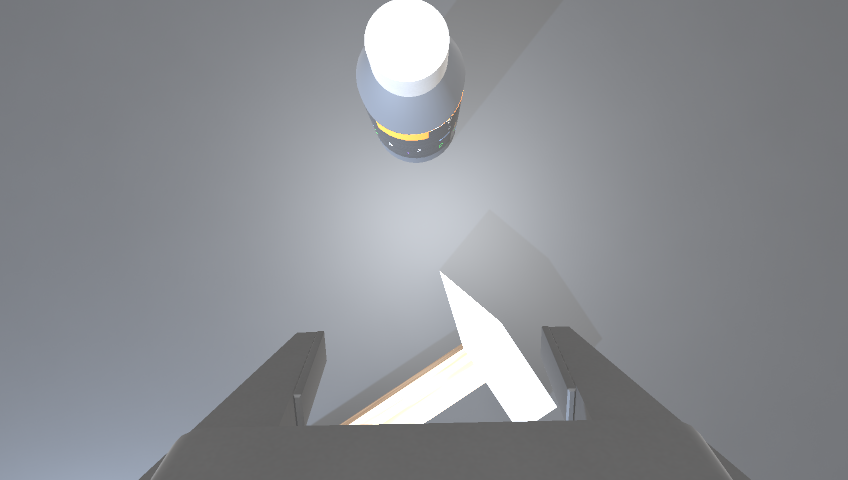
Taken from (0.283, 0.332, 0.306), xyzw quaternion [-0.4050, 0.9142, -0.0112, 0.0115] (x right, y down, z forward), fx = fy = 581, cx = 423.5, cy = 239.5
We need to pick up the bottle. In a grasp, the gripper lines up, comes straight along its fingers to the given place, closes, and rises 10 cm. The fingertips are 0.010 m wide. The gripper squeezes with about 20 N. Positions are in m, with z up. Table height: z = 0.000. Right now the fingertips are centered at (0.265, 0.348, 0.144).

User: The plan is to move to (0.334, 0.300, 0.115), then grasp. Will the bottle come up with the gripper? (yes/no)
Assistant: no

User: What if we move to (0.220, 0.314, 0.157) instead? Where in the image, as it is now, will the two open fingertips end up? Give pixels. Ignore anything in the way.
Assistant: (530, 395) and (767, 390)

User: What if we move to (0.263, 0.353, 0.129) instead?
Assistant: (326, 354) and (523, 350)
